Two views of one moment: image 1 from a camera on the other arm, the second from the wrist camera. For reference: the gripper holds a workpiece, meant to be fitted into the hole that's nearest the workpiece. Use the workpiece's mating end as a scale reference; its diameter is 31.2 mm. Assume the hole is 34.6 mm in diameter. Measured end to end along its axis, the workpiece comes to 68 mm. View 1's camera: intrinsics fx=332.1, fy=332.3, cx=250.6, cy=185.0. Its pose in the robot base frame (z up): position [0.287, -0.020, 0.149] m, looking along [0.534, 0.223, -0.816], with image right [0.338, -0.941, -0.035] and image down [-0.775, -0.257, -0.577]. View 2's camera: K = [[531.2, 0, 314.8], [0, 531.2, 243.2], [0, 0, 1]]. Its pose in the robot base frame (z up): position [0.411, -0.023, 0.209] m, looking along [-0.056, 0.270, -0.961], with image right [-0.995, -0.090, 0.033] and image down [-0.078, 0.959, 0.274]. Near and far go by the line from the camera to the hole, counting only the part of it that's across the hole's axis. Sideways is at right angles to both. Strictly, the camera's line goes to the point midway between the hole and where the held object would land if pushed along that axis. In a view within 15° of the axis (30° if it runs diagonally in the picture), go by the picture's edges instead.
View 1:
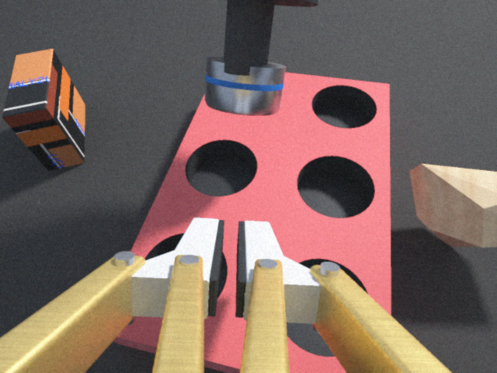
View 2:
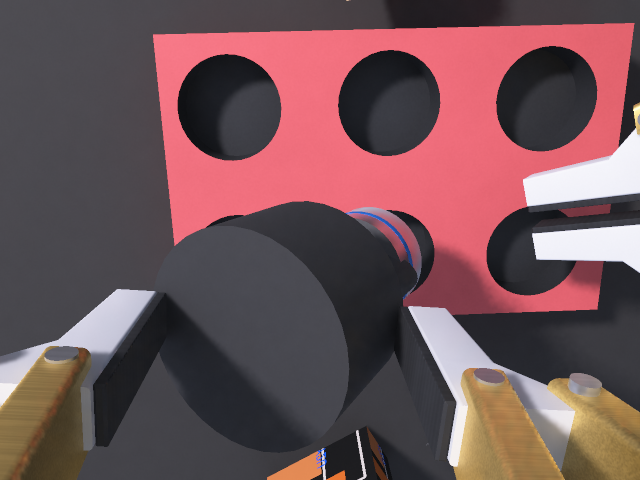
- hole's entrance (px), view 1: (221, 166)
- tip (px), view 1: (242, 106)
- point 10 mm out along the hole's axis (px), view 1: (218, 152)
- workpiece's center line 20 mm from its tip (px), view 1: (247, 55)
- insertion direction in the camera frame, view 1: [0.04, 0.58, 0.82]
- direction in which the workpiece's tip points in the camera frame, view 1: [-0.11, 0.90, 0.42]
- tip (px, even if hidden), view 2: (373, 256)
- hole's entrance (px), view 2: (387, 256)
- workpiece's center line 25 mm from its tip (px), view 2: (337, 280)
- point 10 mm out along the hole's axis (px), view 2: (392, 265)
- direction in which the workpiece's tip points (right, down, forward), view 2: [0.48, -0.23, 0.85]
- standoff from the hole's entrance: 30.4 mm
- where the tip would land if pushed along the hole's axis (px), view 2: (361, 231)
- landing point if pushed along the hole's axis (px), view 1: (245, 154)
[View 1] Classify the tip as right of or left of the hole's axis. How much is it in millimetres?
12.4 mm right
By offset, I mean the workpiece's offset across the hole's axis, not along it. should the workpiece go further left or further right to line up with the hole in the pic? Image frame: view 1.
further left
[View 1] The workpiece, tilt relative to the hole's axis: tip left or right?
left
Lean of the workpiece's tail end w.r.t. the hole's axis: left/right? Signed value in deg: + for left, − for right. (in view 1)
-11.3
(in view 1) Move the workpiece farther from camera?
No
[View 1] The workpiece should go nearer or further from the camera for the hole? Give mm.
Nearer, 5.4 mm.
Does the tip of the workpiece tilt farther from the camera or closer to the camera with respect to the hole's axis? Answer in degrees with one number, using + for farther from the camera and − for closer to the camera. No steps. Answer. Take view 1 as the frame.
-28.6
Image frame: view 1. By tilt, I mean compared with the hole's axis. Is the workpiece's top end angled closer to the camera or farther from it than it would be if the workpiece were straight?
It's angled farther from the camera.
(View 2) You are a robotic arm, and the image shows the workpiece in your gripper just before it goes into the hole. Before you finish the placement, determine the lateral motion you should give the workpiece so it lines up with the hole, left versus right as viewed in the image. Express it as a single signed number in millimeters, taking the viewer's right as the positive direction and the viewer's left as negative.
+4.1 mm
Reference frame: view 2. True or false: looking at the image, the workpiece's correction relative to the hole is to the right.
True
